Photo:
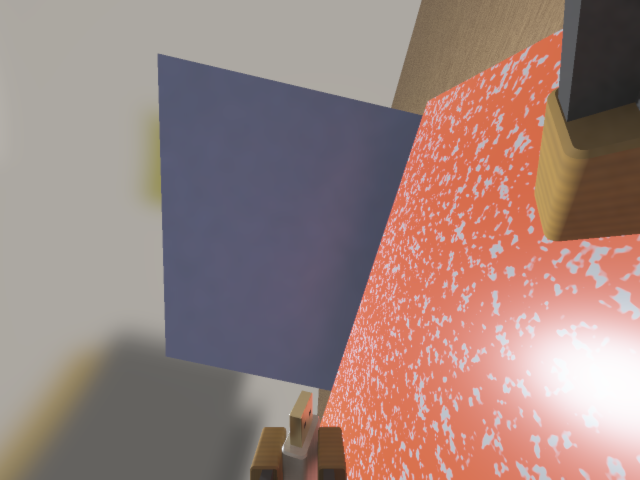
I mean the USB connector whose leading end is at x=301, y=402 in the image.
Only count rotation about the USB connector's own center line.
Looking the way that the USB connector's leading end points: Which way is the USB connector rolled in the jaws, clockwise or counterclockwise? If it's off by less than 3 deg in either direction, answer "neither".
counterclockwise
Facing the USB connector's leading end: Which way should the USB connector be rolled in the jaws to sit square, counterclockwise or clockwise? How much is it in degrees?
counterclockwise, 17 deg
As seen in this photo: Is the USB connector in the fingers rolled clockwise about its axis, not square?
yes
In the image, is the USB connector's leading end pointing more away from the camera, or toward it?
toward
